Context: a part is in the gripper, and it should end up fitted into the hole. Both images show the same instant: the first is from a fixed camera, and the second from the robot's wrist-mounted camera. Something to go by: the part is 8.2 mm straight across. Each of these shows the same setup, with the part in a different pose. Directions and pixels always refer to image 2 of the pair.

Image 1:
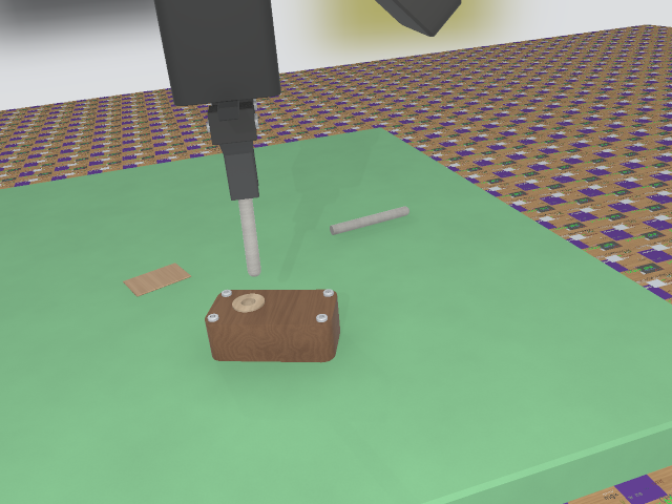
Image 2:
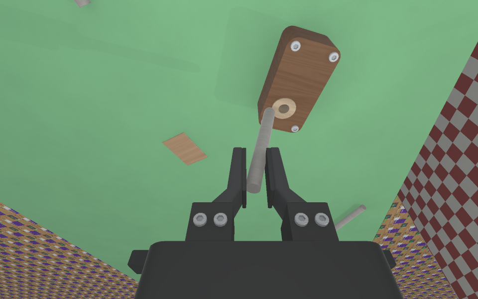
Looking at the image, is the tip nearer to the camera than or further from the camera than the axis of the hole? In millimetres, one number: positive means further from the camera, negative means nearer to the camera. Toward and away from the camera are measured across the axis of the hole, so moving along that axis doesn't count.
-8.4

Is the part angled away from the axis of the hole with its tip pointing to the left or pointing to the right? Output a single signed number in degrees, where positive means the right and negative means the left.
+11

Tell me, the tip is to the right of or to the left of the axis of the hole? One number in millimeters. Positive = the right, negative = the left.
-10.4

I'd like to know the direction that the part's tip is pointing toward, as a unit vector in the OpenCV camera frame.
[0.20, -0.67, 0.71]

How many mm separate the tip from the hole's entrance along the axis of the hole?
9.9 mm

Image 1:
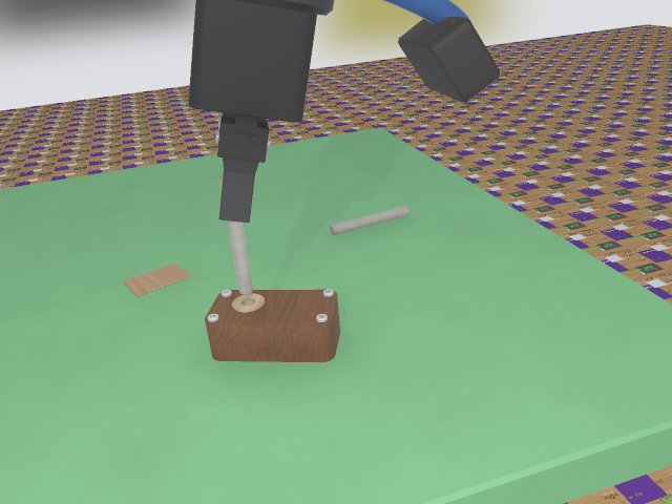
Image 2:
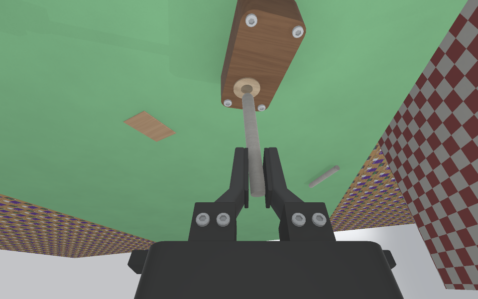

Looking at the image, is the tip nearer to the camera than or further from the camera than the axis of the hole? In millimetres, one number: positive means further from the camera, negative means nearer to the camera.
+0.2

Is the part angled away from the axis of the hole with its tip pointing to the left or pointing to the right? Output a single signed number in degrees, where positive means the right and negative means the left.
0

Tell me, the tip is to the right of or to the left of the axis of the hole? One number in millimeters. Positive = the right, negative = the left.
-0.1

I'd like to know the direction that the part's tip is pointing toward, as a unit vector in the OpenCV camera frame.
[-0.07, -0.85, 0.53]

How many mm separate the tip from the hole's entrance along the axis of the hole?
5.4 mm

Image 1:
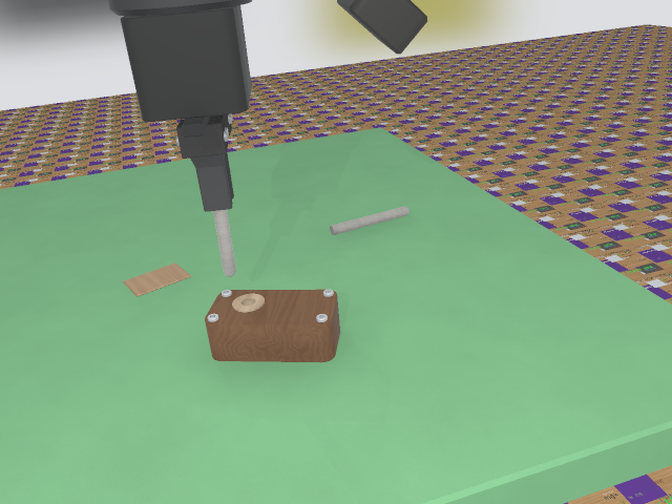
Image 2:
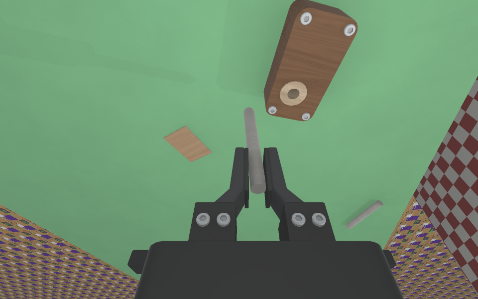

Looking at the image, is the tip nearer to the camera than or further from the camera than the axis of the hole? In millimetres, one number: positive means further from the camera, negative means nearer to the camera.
+5.1

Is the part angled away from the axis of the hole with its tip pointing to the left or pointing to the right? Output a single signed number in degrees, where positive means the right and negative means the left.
-3

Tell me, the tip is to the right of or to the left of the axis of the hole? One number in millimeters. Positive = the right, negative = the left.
-34.0

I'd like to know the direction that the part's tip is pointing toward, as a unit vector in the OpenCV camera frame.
[-0.06, -0.68, 0.73]

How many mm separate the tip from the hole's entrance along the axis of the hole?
1.9 mm

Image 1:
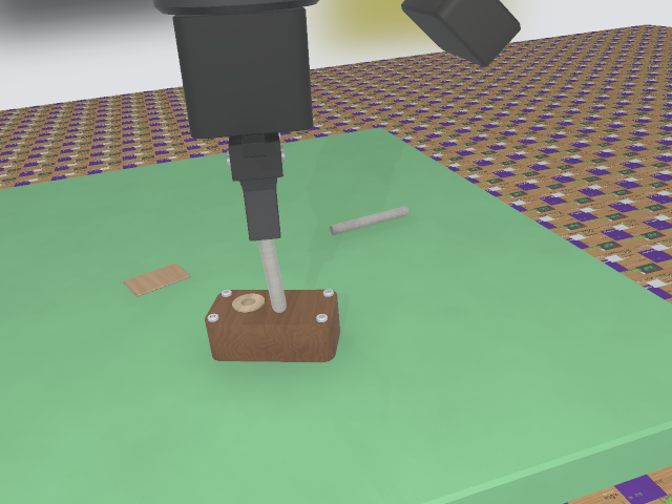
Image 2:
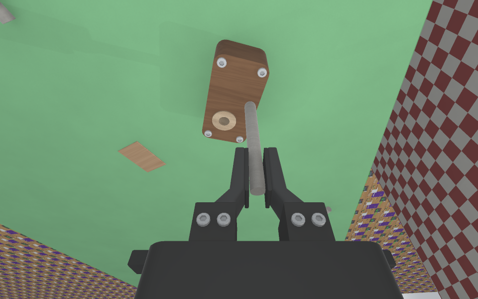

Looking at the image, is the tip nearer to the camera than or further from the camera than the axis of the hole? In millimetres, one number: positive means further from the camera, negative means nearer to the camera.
-19.3

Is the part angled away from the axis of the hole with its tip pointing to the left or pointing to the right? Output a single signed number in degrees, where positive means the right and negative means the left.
-2

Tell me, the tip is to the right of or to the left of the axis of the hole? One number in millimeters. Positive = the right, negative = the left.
+19.5

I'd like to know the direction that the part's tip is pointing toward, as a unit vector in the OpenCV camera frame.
[-0.04, -0.75, 0.65]

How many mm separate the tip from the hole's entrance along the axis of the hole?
2.8 mm
